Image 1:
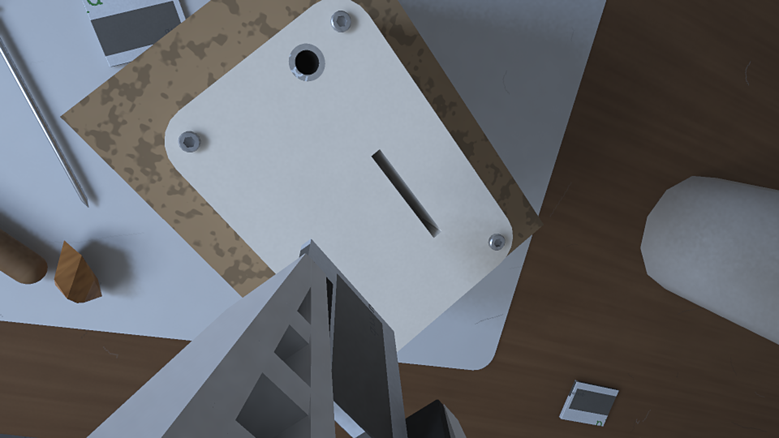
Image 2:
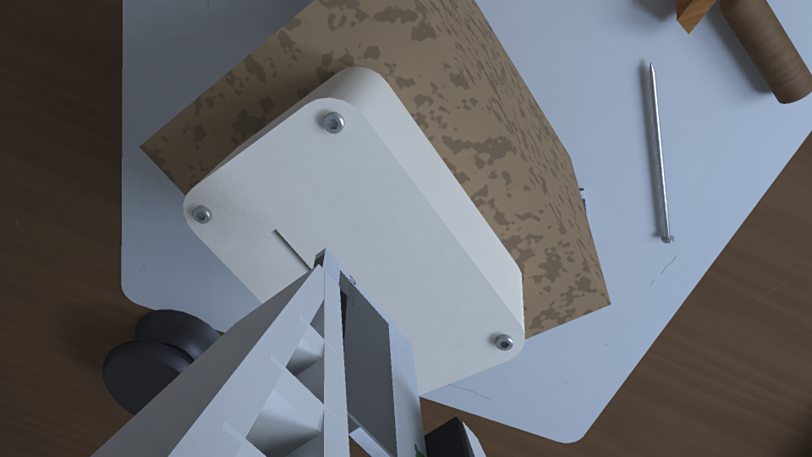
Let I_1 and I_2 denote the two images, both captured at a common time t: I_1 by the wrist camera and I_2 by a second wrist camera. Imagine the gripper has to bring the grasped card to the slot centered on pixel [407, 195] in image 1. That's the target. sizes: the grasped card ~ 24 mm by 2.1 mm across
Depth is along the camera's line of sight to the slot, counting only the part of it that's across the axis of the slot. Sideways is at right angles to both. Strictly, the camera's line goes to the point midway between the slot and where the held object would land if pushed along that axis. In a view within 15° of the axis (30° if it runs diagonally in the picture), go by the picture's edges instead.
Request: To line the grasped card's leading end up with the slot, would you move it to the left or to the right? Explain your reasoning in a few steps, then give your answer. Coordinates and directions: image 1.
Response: Leading end at (349, 289), slot at (407, 195)
Gap along the axis ≈ 21.9 mm
Pushed straight in, it lands at (328, 252)
Its miss has a component of 79.7 px to the left
Scale that way ≈ 4.44 px/mm
Offset = 79.7 / 4.44 = 18.0 mm
Final answer: Right
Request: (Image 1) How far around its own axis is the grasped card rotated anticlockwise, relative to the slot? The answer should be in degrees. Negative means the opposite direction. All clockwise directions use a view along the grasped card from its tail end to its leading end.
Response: 0
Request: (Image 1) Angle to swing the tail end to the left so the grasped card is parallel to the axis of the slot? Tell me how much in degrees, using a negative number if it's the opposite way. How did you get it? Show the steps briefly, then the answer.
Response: Leading end at (349, 289)
30 mm back along its center line: (348, 412)
If it were straight, that would be at (399, 378)
The difference has a component of 50.1 px to the left
At about 7.89 px/mm, that's 50.1 / 7.89 = 6.3 mm
Its tail end leans asin(6.3 / 30) = 12° that way, so its leading end points to the right
Final answer: -12
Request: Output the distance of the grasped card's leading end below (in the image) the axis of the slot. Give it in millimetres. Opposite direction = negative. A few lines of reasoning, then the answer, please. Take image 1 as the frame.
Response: Leading end at (349, 289), slot at (407, 195)
Gap along the axis ≈ 21.9 mm
Pushed straight in, it lands at (328, 252)
Its miss has a component of 51.4 px toward the bottom of the picture
Scale that way ≈ 4.4 px/mm
Offset = 51.4 / 4.4 = 11.7 mm
Final answer: 11.7
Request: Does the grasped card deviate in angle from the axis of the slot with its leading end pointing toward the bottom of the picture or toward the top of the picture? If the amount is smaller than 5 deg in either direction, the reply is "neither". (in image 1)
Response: Up
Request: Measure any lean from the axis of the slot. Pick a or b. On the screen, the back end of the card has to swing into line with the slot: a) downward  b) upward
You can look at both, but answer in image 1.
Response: b
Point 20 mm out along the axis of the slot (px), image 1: (441, 216)
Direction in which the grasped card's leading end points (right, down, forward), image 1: [-0.07, -0.38, 0.92]
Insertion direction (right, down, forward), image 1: [-0.28, -0.24, 0.93]
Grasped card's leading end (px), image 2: (366, 301)
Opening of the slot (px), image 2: (308, 272)
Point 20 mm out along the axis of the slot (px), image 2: (276, 333)
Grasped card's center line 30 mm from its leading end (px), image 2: (365, 429)
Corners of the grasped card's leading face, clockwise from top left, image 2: (315, 254), (325, 247), (412, 344), (402, 350)
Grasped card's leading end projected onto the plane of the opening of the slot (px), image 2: (388, 235)
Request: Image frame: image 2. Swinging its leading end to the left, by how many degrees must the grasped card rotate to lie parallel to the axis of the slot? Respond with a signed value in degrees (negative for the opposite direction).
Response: -8
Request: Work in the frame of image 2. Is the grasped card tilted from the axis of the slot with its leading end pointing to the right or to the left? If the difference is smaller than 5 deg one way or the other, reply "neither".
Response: Left
